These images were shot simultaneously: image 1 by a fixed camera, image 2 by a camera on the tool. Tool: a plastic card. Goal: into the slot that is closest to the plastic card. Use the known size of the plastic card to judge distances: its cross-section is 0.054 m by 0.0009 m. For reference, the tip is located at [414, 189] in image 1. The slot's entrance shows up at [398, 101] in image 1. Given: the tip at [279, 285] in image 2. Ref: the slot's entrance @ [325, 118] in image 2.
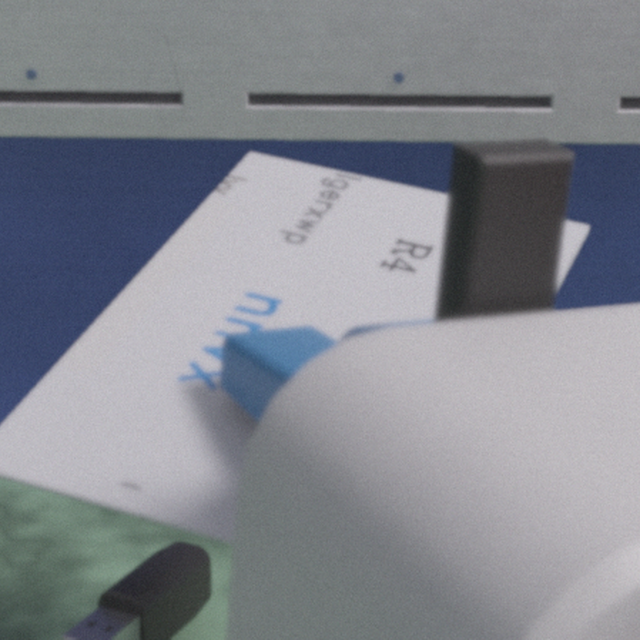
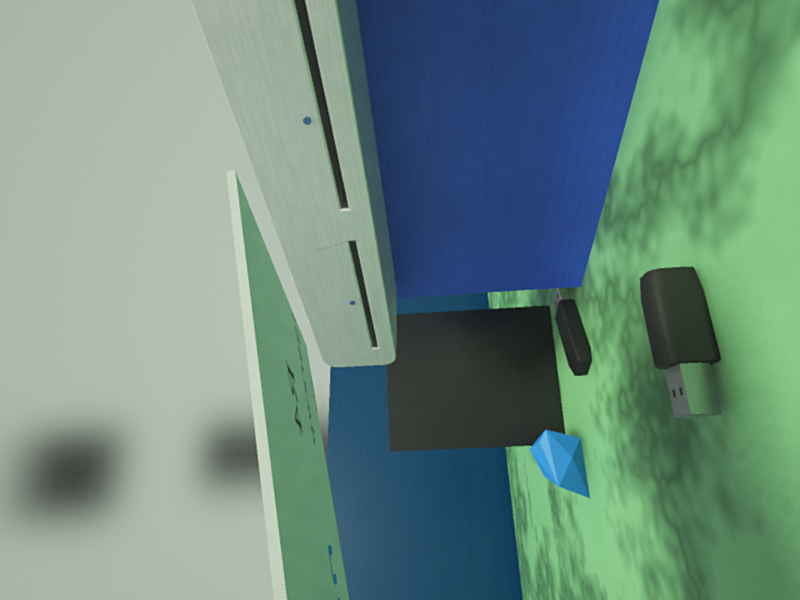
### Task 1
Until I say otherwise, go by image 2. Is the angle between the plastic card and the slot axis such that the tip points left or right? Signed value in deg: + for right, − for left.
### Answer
-18

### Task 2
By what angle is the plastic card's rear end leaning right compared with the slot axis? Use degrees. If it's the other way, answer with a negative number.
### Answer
+18

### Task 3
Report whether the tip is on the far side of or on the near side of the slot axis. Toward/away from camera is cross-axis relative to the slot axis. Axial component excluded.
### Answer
near side

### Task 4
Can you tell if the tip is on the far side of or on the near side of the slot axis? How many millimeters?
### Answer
near side, 3.5 mm

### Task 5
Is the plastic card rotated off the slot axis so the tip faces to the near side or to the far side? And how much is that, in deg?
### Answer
near side, 12 degrees

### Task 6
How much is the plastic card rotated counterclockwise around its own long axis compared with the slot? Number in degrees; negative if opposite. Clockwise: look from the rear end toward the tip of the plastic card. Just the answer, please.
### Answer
-5

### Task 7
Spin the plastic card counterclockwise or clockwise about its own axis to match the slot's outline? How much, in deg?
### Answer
counterclockwise, 5 degrees
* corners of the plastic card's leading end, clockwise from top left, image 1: [258, 153], [580, 223], [579, 228], [258, 158]
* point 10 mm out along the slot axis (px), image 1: [397, 114]
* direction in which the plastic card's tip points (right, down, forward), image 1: [0.37, -0.46, 0.81]
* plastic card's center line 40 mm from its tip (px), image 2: [322, 570]
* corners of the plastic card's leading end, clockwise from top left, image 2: [229, 178], [238, 177], [305, 342], [301, 343]
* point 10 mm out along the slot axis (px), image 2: [320, 140]
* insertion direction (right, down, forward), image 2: [0.00, -0.74, 0.67]
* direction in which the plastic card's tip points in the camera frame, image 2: [-0.23, -0.88, 0.41]
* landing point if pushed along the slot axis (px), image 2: [321, 103]
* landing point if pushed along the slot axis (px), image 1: [419, 101]
